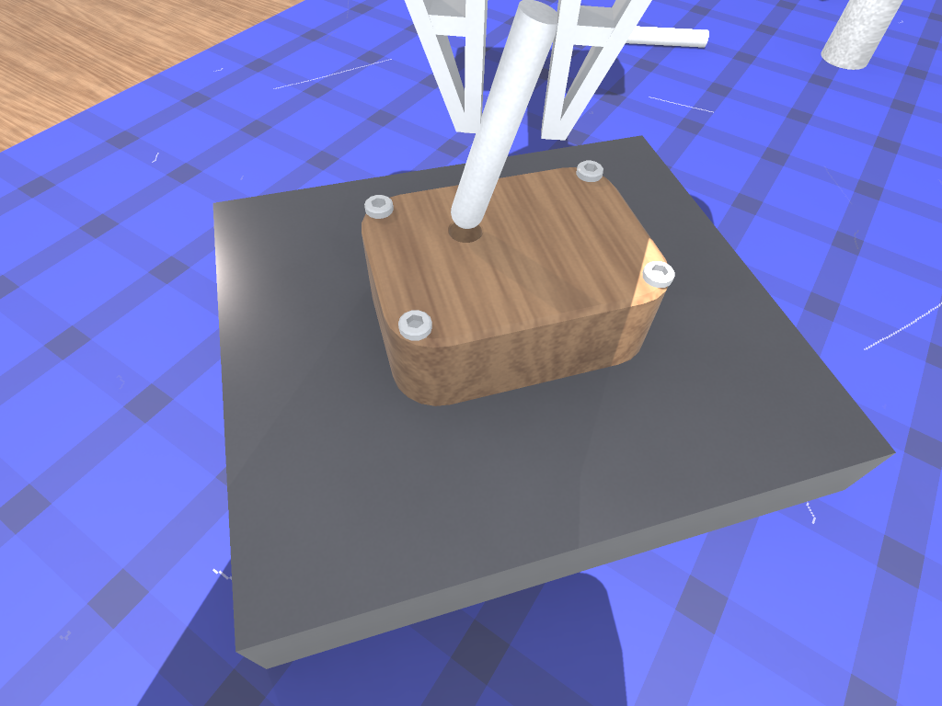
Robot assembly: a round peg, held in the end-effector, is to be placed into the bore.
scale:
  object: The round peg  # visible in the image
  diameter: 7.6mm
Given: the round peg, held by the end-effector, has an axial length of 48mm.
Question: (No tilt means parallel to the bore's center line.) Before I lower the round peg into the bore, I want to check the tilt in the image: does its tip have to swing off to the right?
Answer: Yes
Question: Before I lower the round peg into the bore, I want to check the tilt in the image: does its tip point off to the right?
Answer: No
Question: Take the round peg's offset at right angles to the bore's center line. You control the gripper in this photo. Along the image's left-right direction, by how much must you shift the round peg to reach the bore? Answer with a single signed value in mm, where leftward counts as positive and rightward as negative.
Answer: -1 mm
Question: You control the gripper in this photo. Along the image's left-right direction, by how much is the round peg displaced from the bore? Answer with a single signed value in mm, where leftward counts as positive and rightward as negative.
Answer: +1 mm
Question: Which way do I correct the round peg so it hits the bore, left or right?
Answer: right
